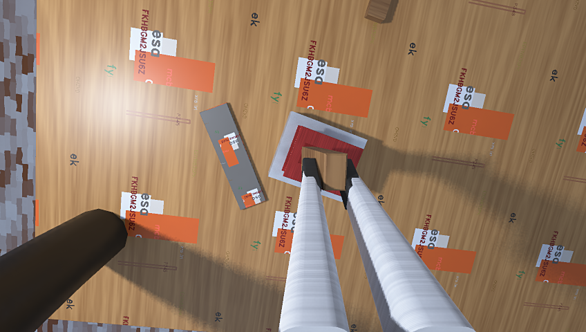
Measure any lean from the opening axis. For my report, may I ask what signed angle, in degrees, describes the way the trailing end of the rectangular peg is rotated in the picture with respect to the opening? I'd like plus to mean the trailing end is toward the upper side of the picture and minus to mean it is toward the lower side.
+3°
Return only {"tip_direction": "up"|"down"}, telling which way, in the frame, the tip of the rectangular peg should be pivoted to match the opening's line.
{"tip_direction": "up"}
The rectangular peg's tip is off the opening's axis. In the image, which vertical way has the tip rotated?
Down
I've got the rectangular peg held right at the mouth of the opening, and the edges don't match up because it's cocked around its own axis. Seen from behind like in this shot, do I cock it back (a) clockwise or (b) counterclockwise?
a
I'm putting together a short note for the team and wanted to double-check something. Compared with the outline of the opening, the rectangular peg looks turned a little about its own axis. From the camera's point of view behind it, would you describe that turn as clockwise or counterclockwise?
Counterclockwise
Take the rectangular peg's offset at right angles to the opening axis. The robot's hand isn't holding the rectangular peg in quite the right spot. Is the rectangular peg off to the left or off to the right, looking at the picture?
It's off to the left.
